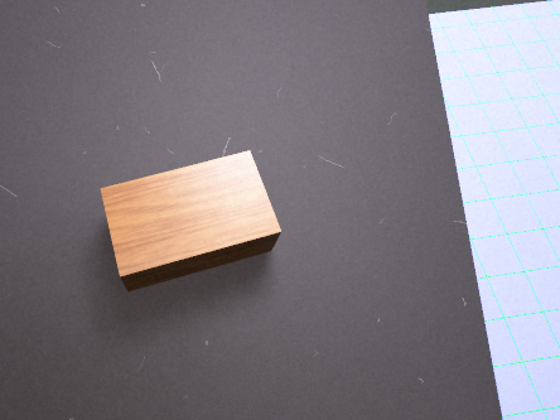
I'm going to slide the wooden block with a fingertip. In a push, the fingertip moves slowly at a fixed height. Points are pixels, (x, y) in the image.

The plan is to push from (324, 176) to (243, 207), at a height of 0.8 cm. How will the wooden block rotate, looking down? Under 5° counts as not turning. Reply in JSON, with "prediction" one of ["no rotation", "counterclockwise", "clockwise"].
{"prediction": "no rotation"}
